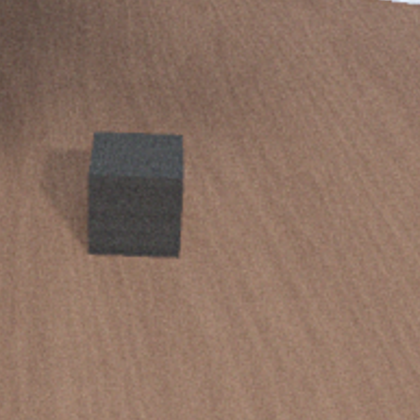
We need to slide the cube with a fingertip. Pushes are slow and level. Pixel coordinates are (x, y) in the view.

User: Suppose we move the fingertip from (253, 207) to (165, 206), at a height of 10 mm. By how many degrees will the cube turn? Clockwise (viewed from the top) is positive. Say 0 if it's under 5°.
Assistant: 33
